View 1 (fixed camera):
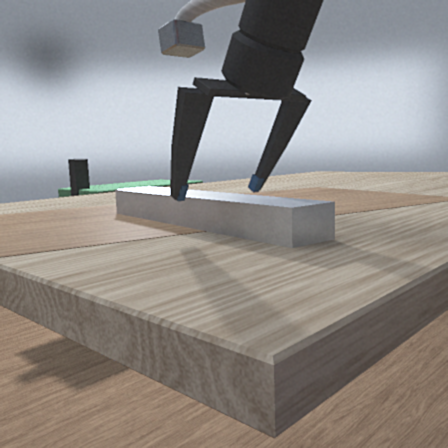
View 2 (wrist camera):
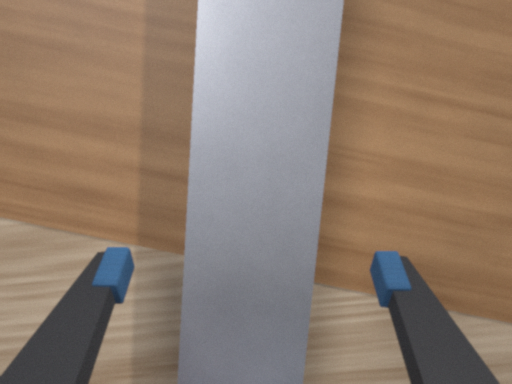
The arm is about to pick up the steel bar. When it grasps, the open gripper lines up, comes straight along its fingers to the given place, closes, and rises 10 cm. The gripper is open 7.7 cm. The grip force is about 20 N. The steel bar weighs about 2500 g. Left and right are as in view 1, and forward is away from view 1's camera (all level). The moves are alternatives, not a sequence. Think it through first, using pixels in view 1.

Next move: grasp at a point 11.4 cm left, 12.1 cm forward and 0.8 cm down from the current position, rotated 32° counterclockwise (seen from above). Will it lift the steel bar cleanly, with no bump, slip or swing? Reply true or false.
Open fingertips: (99, 198) and (134, 191)
Their height above the table: 2.1 cm
Way in: clear.
The fingers overlap it by 0.9 cm from their tips.
They meet a corner or a slope.
That's too steep for friction to hold.
Answer: false

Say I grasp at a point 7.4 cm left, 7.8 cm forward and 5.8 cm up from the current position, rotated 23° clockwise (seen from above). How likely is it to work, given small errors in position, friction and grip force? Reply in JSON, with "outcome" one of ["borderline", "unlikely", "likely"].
Open fingertips: (104, 133) and (180, 131)
Their height above the table: 8.7 cm
Way in: clear.
Between the pads: nothing. They close 6.7 cm short of it.
Answer: {"outcome": "unlikely"}

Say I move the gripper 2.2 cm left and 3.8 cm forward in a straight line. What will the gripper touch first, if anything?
Path of the gripper's tip: (218, 193) to (195, 191)
Height above the table: 2.9 cm to 2.9 cm
Nothing is in the way.
Answer: Nothing
